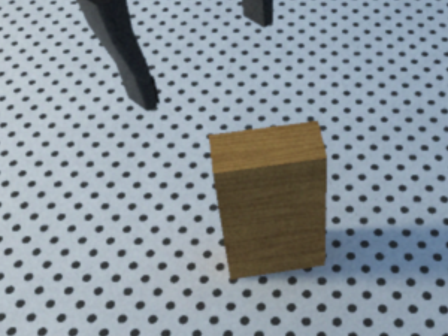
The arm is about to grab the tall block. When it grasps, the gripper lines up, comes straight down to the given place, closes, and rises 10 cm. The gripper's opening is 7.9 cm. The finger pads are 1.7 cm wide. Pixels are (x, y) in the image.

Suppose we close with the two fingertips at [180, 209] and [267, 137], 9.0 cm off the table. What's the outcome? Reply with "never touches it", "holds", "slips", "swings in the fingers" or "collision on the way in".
slips
